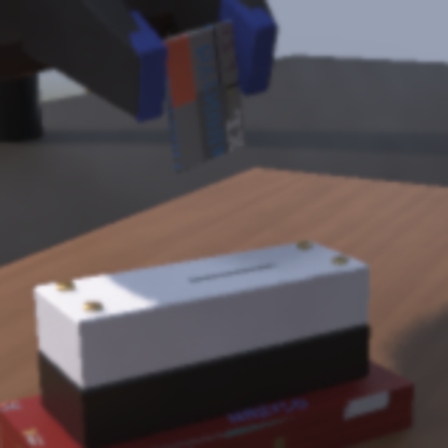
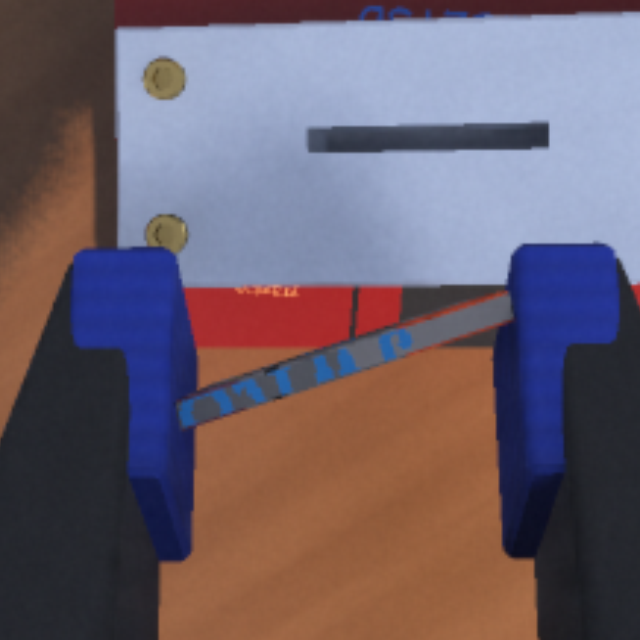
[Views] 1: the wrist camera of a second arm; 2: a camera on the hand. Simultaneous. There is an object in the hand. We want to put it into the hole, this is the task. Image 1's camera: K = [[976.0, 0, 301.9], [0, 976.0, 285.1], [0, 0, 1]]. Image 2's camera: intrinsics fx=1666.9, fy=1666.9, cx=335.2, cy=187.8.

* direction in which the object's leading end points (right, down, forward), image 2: [0.01, 0.08, 1.00]

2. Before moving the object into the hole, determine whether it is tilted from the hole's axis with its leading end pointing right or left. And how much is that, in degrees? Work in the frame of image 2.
8° left

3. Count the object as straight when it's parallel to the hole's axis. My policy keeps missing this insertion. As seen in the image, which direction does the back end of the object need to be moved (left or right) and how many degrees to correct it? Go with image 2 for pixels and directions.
Left, 8 degrees
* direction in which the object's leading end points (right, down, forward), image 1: [0.07, 0.89, 0.44]
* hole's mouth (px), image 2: (427, 137)

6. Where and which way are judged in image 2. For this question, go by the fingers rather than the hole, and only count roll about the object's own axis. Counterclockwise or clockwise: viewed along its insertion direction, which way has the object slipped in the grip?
It has slipped counterclockwise in the grip.

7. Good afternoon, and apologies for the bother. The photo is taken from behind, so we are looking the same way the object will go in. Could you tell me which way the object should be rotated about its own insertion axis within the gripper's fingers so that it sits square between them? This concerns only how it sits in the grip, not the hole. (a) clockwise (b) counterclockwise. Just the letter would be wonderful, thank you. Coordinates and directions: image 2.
a
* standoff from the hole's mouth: 24.7 mm
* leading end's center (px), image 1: (211, 157)
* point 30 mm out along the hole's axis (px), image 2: (391, 124)

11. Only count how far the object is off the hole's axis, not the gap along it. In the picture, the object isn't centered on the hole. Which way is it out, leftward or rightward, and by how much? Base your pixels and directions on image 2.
Leftward, 4.7 mm
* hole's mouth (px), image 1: (233, 272)
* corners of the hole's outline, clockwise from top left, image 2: (307, 127), (549, 122), (549, 148), (307, 153)
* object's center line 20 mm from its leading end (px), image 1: (202, 80)
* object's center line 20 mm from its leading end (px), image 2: (345, 357)
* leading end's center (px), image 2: (345, 352)

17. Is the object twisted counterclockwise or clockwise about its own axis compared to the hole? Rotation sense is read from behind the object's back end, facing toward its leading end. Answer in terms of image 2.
counterclockwise
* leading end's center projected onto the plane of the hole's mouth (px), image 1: (213, 250)
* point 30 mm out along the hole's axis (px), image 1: (232, 151)
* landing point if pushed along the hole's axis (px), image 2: (380, 330)

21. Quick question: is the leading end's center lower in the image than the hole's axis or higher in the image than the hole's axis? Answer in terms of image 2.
lower

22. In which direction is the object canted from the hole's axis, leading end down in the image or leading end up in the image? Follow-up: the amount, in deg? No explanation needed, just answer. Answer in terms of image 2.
4° down

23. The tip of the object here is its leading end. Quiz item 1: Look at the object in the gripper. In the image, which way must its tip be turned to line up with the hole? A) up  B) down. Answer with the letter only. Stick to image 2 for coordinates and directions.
A

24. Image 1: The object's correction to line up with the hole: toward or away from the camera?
Toward

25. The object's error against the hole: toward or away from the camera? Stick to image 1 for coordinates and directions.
Away
